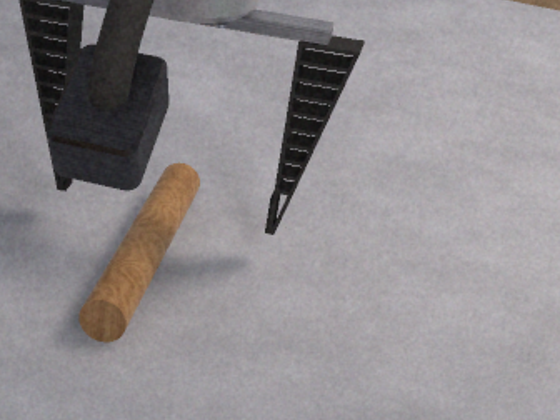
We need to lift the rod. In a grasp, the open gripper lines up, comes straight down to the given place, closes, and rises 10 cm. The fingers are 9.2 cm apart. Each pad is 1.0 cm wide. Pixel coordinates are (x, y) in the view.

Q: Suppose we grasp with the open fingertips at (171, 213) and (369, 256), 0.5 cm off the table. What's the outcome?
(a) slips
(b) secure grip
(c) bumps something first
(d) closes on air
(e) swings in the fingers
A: c
